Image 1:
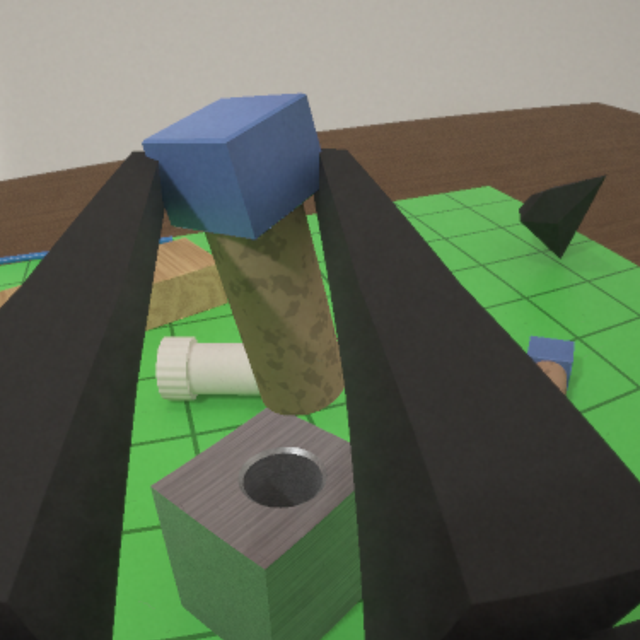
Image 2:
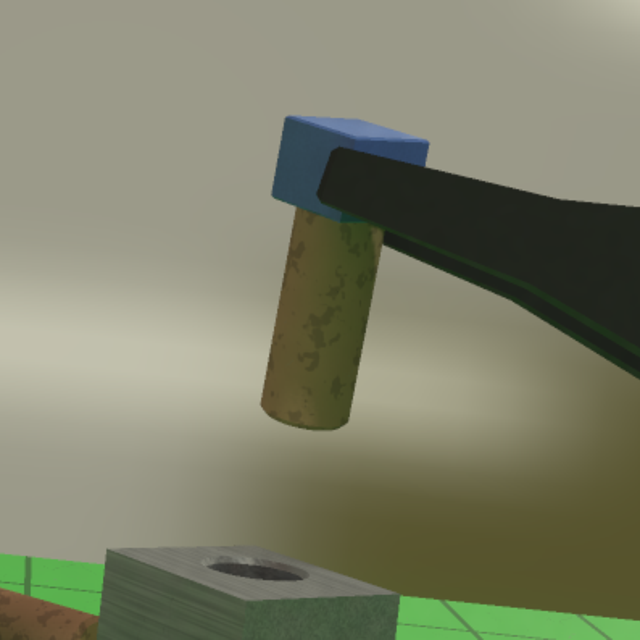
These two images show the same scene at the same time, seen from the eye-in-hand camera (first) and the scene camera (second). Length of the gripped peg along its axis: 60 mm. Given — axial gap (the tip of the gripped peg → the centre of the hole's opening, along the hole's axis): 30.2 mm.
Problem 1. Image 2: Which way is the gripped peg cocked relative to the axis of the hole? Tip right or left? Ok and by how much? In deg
4° left
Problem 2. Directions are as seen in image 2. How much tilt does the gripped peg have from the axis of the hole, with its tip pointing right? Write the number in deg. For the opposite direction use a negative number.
-4
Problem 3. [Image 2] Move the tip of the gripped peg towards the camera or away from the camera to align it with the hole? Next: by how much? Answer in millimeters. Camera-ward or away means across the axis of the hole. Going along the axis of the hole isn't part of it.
5.4 mm towards
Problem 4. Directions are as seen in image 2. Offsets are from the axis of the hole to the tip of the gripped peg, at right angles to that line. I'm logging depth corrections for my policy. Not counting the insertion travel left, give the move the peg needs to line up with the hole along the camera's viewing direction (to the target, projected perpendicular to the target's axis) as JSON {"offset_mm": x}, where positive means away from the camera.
{"offset_mm": -5.4}
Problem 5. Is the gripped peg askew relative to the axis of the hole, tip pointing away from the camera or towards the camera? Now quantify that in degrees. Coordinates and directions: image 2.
11° away
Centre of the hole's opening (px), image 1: (282, 476)
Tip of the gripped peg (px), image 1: (304, 389)
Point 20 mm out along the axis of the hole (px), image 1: (278, 412)
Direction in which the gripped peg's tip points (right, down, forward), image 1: [0.29, 0.86, 0.41]
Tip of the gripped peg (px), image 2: (303, 417)
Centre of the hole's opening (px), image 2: (255, 568)
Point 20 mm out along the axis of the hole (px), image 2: (266, 467)
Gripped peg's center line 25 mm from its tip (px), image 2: (325, 297)
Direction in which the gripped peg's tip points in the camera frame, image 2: [-0.16, 0.97, 0.19]
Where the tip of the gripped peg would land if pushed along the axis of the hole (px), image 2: (286, 567)
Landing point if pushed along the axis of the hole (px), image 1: (308, 490)
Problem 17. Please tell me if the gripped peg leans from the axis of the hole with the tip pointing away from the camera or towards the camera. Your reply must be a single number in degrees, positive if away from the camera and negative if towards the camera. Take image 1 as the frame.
+5
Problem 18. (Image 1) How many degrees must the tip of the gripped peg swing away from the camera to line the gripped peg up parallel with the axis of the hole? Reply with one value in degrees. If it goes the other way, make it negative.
-5
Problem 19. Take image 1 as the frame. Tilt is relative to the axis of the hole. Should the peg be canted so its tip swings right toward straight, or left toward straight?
Left
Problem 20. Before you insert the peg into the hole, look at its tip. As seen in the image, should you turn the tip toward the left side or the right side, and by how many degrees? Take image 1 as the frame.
The left side, 10 degrees
